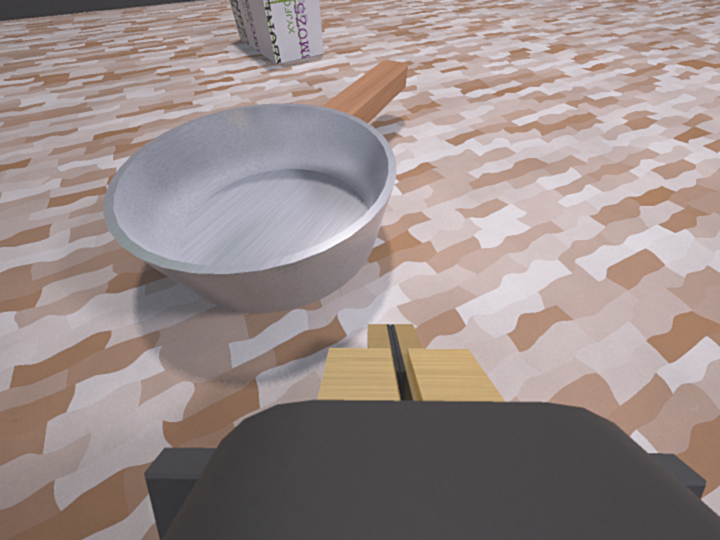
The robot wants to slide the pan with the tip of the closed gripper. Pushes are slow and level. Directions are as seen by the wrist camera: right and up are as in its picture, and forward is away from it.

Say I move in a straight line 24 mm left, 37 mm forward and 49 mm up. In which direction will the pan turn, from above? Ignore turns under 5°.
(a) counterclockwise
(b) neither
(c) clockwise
a
